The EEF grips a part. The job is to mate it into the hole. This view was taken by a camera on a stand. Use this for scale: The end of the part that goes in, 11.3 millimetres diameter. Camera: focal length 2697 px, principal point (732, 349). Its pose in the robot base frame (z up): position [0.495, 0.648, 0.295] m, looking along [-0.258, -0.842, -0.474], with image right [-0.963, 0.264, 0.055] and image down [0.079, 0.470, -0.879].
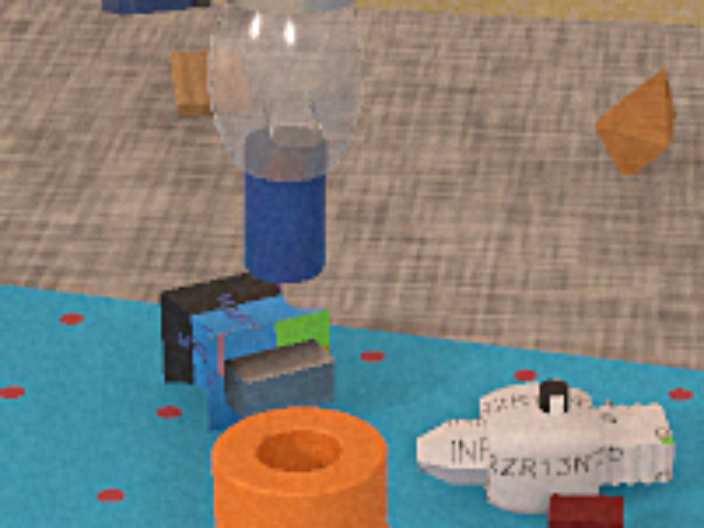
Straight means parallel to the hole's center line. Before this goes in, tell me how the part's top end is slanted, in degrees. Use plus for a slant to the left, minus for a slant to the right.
-2°
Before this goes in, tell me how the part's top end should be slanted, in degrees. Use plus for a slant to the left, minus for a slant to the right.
+2°
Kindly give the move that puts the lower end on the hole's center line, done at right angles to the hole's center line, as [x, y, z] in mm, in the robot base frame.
[0.2, 14.8, 0.0]
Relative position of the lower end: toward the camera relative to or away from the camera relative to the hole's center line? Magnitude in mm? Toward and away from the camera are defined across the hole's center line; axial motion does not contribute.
away, 15 mm
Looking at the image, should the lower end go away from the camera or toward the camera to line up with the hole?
toward
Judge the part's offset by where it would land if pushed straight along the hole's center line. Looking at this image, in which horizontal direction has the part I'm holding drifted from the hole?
To the left.
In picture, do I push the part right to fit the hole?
Yes
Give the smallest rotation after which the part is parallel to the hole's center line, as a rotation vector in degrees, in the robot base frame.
[0, 2, 0]
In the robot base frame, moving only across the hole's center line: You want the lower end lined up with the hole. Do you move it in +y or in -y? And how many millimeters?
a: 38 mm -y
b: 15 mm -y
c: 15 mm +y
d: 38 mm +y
c
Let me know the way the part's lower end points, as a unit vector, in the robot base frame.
[0.03, 0.00, -1.00]
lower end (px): (284, 266)
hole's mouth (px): (299, 448)
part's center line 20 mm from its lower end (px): (285, 136)
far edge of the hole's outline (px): (299, 427)
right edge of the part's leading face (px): (322, 267)
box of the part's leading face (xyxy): [246, 250, 322, 283]
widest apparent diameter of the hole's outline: 86 px
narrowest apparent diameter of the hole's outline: 43 px
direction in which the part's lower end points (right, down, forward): [-0.09, 0.88, 0.47]
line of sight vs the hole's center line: 59°
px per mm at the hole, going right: 7.2
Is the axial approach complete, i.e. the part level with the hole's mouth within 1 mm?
no
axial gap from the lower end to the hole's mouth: 21 mm
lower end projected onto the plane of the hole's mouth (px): (288, 397)
